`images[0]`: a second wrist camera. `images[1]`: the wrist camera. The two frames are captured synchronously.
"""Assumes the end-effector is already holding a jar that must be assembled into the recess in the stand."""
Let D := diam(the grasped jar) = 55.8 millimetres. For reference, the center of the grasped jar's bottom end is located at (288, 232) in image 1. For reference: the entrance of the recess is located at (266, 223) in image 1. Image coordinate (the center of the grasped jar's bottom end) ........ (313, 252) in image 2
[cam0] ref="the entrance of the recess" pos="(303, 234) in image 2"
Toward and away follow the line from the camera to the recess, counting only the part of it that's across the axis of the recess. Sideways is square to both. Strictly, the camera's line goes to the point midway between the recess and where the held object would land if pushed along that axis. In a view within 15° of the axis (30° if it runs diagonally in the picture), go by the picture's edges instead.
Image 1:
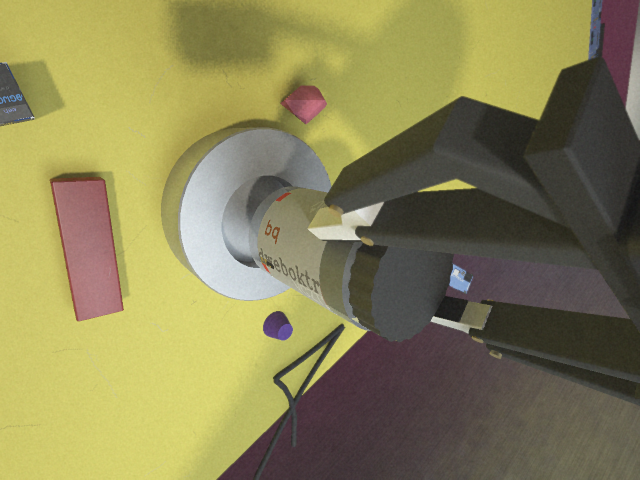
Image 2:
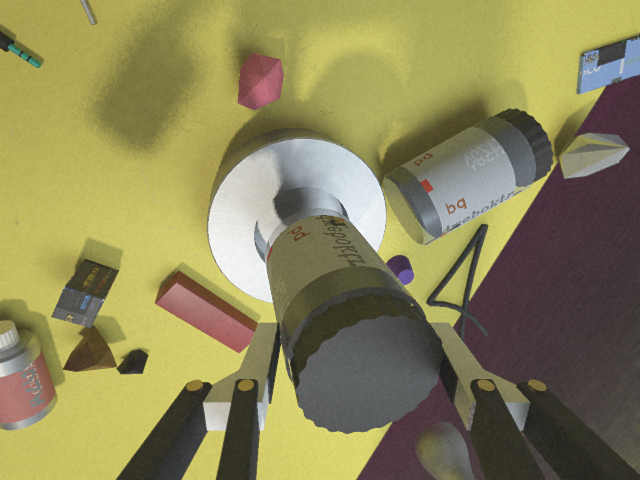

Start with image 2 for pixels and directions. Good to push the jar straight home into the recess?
Yes. It's lined up and straight, so slide it straight in.
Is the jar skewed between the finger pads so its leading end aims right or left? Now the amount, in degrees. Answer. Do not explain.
left, 13°
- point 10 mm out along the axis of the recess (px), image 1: (274, 226)
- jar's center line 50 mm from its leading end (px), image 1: (344, 253)
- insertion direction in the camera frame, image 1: [-0.62, -0.23, 0.75]
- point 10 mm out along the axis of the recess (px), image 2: (306, 241)
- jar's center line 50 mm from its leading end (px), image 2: (337, 303)
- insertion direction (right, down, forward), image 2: [-0.23, -0.43, 0.87]
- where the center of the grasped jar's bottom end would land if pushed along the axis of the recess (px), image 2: (304, 234)
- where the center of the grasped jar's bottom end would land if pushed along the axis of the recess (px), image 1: (267, 223)
